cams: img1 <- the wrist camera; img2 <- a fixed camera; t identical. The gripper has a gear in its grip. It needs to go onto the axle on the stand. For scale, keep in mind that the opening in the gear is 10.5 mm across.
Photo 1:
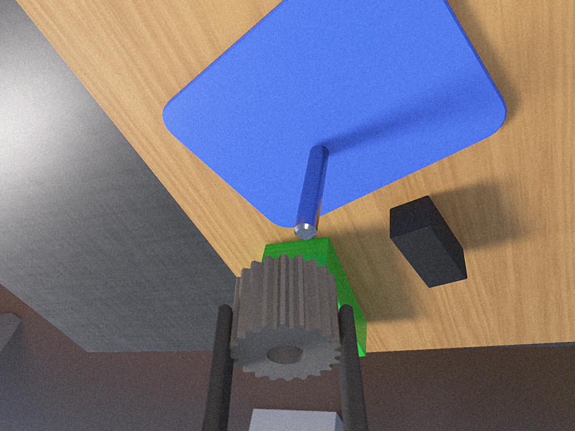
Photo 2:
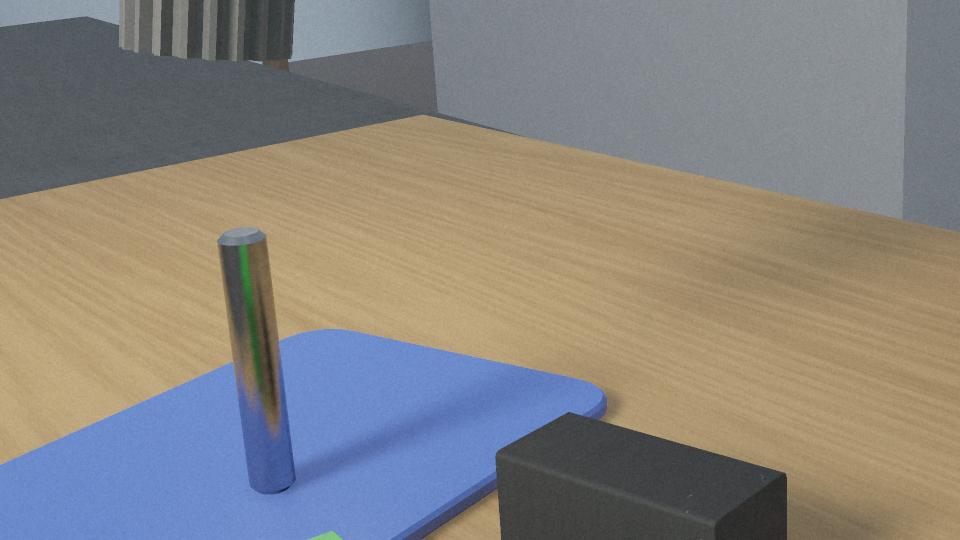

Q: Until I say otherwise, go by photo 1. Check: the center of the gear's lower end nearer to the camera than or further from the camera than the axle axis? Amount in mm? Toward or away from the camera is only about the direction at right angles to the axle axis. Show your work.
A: Photo 1: leading end at [286, 286], axle at [304, 234]
Photo 2: leading end at [206, 51], axle at [240, 231]
Let g be the gap along the axis, d the offset away from photo 1's camera, and s the offset to the right in photo 1
s ≈ -3.1 mm
In photo 1 it looks 16.9 mm out along the axis: 0.75 g + 0.66 d + 0.01 s = 16.9
In photo 2 it looks 33.3 mm out along the axis: 0.97 g - 0.26 d - 0.03 s = 33.3
Solving: g = 31.5 mm, d = -10.2 mm
Final answer: 10.2 mm nearer
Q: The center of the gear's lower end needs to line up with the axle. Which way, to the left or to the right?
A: right
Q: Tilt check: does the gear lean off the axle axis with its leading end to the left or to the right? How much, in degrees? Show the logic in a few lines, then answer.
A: Leading end at [286, 286]
20 mm back along its center line: [285, 344]
If it were straight, that would be at [274, 345]
The difference has a component of 11.2 px to the right
At about 3.6 px/mm, that's 11.2 / 3.6 = 3.1 mm
Its rear end leans asin(3.1 / 20) = 9° that way, so its leading end points to the left
Final answer: 9 deg left
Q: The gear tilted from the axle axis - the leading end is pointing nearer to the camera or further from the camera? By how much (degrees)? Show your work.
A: If it were straight, the gear would be seen about 56° from end-on
It's seen about 53° from end-on
Its rear end leans 56 - 53 = 3° nearer to the camera, so its leading end points further from the camera
Final answer: 3 deg further
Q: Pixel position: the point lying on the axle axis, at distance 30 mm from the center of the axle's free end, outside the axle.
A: [292, 301]
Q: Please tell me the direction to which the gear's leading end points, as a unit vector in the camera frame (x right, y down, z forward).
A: [0.00, -0.69, 0.72]
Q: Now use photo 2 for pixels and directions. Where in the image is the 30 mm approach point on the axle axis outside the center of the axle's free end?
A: [220, 67]
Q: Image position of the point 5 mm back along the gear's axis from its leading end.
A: [207, 23]
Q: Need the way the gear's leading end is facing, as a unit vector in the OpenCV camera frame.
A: [-0.08, 0.97, 0.24]
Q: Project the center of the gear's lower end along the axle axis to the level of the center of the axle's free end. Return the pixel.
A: [228, 218]
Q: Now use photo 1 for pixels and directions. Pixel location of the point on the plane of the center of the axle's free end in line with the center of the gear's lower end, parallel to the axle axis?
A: [300, 213]
